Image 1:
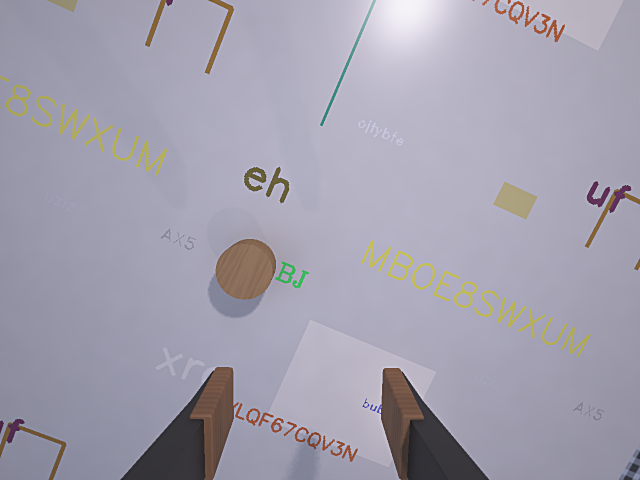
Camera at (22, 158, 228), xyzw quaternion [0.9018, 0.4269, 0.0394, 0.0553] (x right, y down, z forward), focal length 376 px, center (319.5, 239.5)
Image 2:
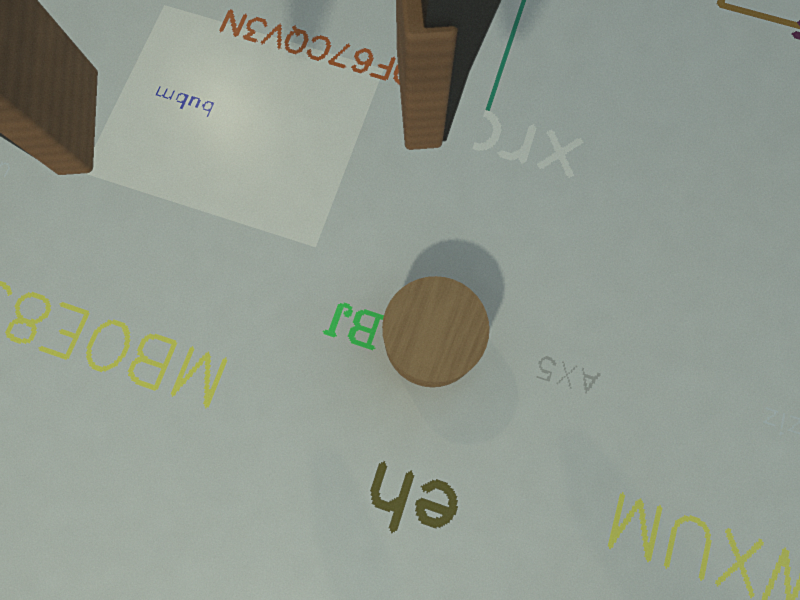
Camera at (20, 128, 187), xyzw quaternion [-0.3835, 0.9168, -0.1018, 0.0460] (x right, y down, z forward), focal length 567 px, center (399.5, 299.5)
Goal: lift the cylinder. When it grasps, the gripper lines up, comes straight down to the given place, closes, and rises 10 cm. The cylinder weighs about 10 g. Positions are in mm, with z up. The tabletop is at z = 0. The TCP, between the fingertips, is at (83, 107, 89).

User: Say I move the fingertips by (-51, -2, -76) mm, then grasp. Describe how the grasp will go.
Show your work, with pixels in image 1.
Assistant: Open fingertips: (199, 260) and (300, 261)
Their height above the table: 14 mm
Way in: clear.
The fingers overlap it by 8 mm from their tips.
Width at the pads: 30 mm
Once gripped, the pads press on it head-on.
Weight: about 10 g
Center of mass: (247, 268), 5 mm horizontally from the middle of where it's gripped
The pads can hold that.
Answer: It's held firmly, and lifts cleanly.

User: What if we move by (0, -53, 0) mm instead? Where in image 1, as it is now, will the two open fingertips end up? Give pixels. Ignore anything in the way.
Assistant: (132, 473) and (278, 473)
